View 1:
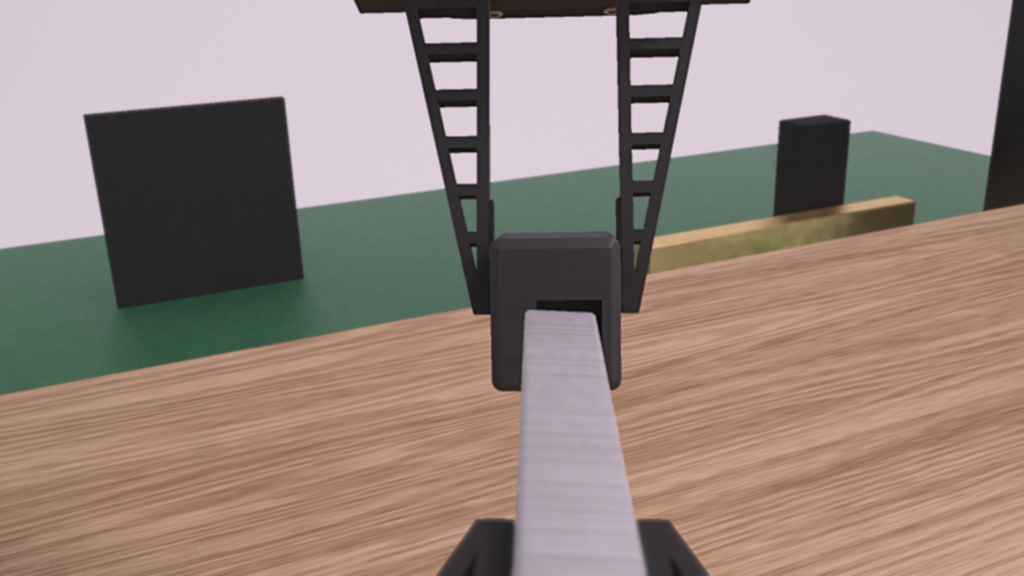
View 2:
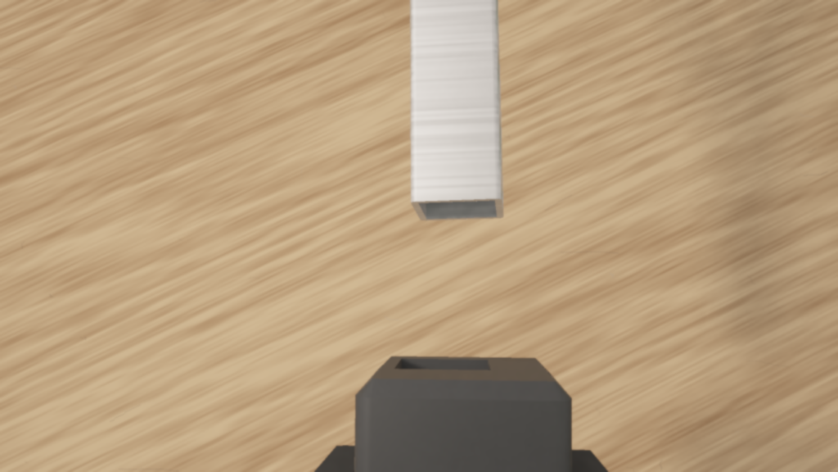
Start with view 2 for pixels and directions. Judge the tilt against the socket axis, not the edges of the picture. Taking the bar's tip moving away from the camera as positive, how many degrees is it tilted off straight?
-9°
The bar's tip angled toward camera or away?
toward
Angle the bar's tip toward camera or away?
away
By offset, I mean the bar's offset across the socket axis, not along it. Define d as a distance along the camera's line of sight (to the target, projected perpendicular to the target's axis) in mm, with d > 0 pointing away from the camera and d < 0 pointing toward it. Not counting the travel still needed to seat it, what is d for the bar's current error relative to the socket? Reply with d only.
-1.4
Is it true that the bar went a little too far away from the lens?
No
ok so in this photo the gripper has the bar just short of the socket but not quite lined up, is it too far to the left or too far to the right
too far to the right
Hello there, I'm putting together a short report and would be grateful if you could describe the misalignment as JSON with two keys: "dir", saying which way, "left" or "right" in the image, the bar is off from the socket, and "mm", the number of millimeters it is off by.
{"dir": "right", "mm": 2.5}
